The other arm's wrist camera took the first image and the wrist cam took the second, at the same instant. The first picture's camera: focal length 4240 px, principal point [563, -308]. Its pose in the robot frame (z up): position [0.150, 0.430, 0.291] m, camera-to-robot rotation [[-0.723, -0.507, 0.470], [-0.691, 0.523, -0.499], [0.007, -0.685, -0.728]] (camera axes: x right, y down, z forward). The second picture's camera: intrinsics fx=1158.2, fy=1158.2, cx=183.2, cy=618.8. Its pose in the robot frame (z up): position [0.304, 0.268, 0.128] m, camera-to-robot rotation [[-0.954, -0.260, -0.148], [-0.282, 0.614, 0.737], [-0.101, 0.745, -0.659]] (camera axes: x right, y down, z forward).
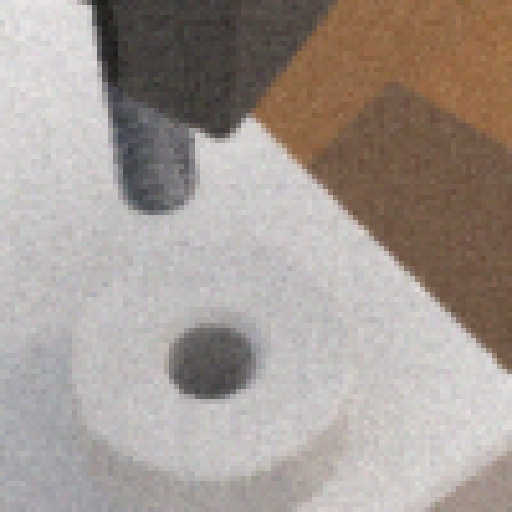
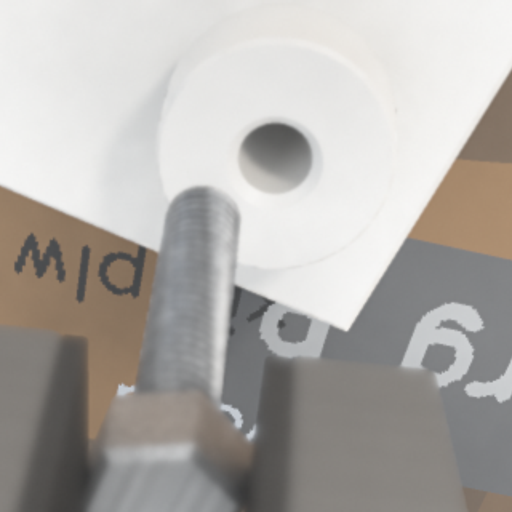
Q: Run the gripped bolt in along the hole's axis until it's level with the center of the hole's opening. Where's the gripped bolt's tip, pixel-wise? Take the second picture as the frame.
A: [218, 131]

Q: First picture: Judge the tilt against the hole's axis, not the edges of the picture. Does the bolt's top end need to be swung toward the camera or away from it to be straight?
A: The top end needs to be swung away from the camera.

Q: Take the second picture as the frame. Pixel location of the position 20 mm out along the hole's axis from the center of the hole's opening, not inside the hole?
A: [261, 289]

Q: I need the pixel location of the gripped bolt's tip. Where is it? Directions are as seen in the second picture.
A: [203, 217]

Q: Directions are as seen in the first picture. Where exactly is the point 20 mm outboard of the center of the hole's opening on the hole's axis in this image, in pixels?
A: [194, 192]

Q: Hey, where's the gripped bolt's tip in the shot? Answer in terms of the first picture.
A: [157, 183]

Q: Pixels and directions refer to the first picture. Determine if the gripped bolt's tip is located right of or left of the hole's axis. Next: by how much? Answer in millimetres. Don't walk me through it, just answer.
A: 3 mm left

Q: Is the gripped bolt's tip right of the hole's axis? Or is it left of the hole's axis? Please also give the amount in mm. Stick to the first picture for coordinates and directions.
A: 3 mm left

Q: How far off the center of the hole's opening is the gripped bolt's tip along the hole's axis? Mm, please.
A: 15 mm

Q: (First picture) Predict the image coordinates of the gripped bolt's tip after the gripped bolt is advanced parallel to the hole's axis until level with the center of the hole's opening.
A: [170, 301]

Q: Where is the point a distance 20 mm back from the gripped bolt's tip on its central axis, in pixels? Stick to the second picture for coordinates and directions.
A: [180, 379]

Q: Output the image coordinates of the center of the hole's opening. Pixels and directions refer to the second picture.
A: [274, 164]

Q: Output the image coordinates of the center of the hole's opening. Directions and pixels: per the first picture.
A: [209, 354]

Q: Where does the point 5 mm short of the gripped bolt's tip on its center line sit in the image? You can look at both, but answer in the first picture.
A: [152, 144]

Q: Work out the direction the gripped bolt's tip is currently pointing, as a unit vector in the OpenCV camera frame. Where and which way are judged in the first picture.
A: [0.00, 0.66, 0.75]

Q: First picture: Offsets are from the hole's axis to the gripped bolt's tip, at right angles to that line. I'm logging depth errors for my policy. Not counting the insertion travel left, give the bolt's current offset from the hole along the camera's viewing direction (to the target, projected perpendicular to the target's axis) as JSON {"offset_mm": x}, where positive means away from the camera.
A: {"offset_mm": 5}

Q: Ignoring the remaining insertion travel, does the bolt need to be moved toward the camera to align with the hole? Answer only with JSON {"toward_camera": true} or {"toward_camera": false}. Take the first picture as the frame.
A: {"toward_camera": true}

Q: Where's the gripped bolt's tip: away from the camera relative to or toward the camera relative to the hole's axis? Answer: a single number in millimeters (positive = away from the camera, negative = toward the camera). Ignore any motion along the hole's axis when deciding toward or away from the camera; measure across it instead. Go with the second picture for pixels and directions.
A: -2
